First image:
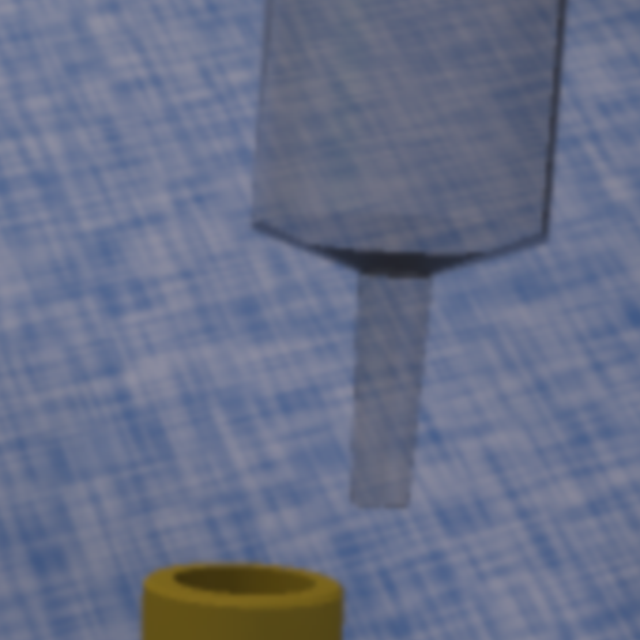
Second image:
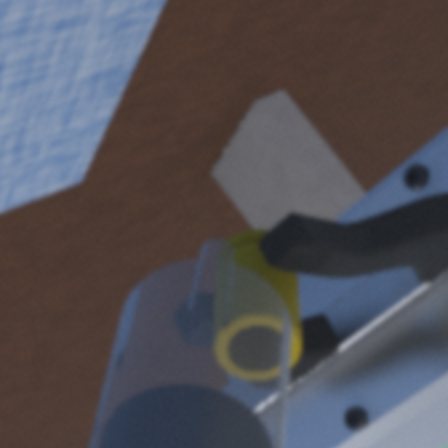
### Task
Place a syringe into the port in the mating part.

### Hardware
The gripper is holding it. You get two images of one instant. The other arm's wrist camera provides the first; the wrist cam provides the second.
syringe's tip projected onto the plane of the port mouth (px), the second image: (218, 241)
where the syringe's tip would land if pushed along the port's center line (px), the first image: (377, 539)
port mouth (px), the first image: (244, 580)
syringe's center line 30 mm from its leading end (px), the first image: (406, 112)
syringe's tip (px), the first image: (379, 506)
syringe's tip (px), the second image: (218, 252)

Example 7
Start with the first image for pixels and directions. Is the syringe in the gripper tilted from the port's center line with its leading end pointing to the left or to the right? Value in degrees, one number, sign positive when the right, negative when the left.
-0.7

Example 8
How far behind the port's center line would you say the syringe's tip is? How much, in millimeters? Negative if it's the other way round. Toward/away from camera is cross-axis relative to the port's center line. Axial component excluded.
19.2

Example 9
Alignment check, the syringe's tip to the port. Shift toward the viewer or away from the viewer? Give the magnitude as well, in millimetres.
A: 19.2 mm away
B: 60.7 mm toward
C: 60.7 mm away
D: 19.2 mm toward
D
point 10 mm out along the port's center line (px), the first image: (250, 432)
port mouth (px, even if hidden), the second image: (257, 349)

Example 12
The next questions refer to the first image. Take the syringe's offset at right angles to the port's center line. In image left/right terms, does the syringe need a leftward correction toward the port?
Yes

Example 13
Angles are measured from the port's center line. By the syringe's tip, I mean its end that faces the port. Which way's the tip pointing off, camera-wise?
Toward the camera.
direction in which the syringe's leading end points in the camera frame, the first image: [-0.06, 0.99, 0.09]

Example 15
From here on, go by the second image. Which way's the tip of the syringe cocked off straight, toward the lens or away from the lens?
Away
